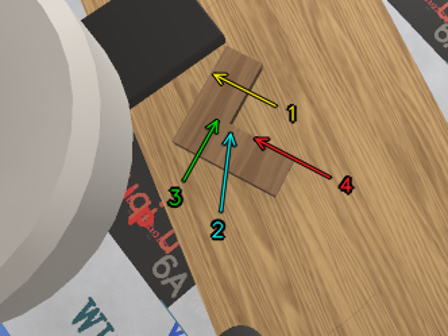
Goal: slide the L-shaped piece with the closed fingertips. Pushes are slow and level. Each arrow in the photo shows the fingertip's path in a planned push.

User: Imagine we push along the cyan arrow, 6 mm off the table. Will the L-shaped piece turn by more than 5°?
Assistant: No

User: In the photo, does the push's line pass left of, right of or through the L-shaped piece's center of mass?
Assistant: Through it

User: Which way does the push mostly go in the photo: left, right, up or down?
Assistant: up

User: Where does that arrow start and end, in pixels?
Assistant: From (220, 211) to (230, 134)
